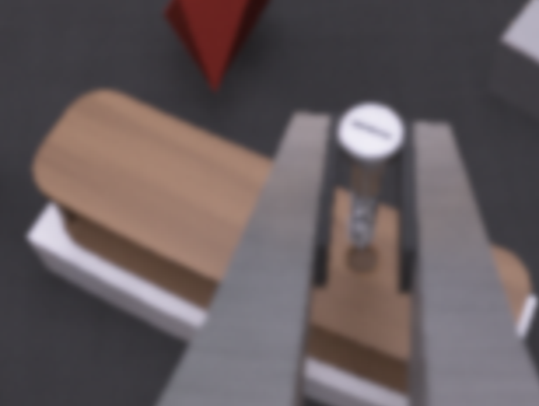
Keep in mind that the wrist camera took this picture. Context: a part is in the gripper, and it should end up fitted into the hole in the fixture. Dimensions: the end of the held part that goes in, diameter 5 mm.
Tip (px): (360, 235)
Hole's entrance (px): (363, 258)
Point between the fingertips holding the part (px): (370, 138)
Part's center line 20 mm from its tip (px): (365, 186)
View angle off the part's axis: 25°
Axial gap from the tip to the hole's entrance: 10 mm
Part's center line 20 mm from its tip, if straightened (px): (365, 186)
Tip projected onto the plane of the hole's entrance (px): (358, 256)

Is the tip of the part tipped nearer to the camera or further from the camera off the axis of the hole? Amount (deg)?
0°

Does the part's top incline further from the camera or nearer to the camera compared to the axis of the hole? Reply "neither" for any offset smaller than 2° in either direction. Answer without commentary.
neither

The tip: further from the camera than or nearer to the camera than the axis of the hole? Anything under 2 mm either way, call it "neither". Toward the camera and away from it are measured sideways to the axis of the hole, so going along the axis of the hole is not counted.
neither

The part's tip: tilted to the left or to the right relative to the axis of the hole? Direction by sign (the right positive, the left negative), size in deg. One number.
0

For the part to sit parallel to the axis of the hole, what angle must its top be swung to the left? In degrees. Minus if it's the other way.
0
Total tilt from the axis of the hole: 0°
